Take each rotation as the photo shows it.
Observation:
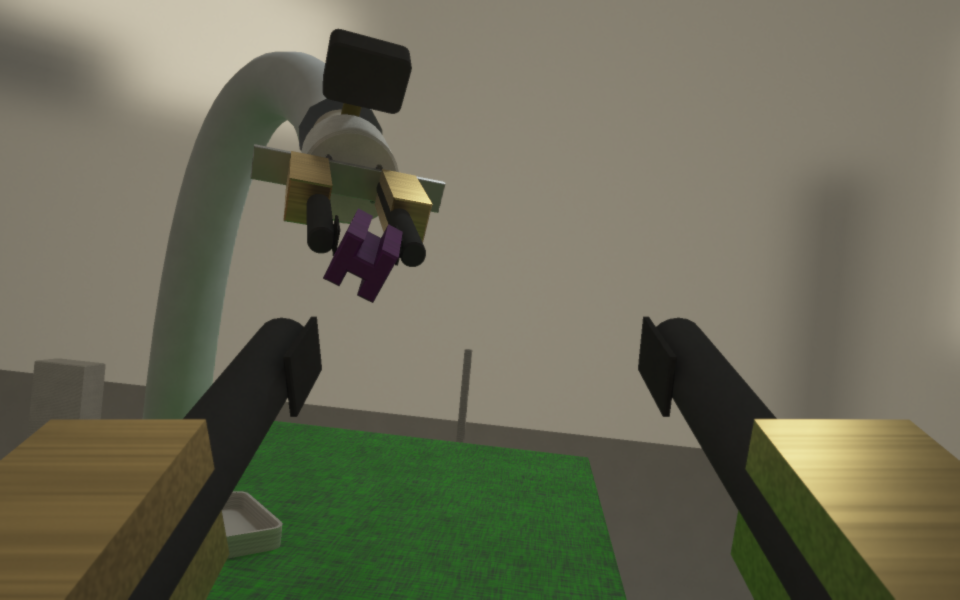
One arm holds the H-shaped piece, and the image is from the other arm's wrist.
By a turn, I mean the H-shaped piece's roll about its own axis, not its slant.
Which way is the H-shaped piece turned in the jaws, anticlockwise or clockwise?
clockwise
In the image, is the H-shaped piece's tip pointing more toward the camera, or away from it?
toward
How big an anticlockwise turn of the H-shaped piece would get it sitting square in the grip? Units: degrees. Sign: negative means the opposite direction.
+16.2
